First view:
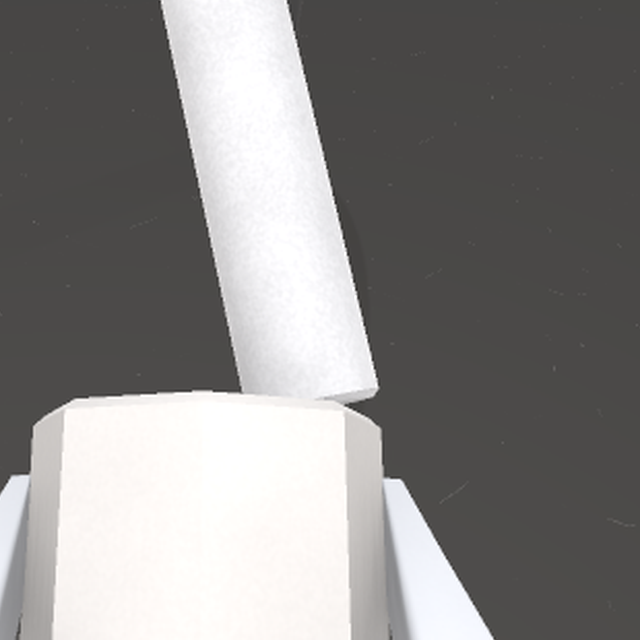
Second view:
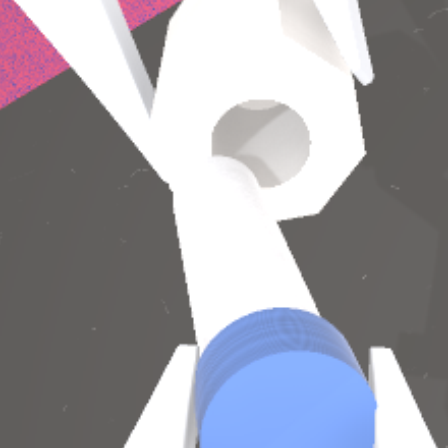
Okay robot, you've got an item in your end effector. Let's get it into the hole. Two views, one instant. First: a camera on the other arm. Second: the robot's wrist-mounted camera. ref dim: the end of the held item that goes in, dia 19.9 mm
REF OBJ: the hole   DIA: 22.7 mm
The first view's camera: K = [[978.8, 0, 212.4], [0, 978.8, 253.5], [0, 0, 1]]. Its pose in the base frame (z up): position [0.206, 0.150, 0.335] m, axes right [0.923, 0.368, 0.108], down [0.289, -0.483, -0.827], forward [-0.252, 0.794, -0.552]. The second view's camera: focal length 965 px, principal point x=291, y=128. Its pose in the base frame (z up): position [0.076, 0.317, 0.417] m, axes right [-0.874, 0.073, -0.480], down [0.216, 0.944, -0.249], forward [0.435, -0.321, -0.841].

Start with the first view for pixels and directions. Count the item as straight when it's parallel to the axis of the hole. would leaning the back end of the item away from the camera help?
yes
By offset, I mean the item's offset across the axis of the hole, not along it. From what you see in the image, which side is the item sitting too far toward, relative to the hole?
The right
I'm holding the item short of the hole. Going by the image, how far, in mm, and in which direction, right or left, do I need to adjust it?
14.9 mm, left
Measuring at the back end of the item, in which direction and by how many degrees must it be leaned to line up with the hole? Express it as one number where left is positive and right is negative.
-11.8°
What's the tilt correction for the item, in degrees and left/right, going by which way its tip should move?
11.8° left
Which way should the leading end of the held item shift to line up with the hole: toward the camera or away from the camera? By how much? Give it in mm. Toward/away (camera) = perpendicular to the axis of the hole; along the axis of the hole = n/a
toward, 5.0 mm
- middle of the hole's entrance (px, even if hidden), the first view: x=211, y=418
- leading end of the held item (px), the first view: x=314, y=408
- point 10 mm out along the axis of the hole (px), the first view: x=212, y=350
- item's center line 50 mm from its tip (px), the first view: x=244, y=96
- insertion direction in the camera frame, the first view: [-0.01, 0.96, -0.30]
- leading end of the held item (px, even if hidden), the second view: x=216, y=196
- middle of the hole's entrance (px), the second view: x=260, y=144
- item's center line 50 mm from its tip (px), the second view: x=244, y=285
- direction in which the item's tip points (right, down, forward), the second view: [-0.17, -0.25, 0.95]
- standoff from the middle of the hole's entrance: 2.2 mm
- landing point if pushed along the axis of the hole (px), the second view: x=216, y=192
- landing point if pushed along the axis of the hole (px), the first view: x=314, y=423
